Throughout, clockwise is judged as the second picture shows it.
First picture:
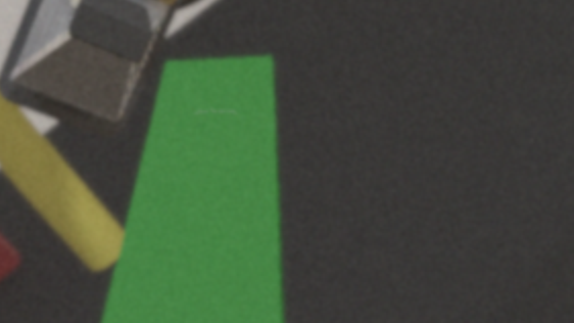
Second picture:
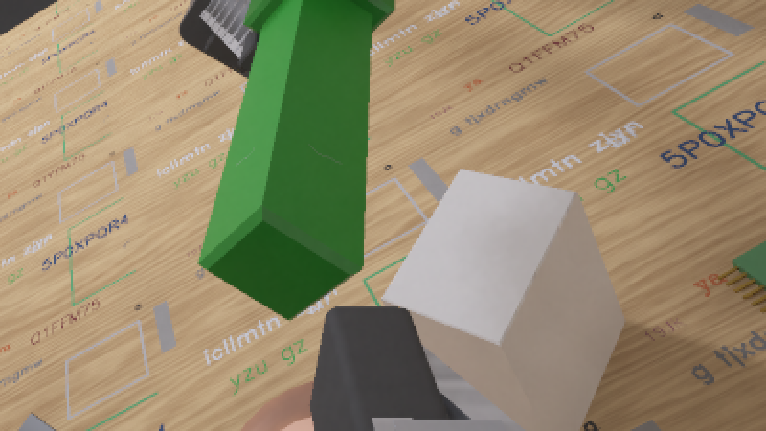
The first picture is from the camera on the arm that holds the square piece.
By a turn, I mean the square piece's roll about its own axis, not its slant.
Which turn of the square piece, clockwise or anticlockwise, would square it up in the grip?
anticlockwise
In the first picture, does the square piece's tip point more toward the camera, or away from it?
away
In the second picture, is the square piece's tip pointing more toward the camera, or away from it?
toward
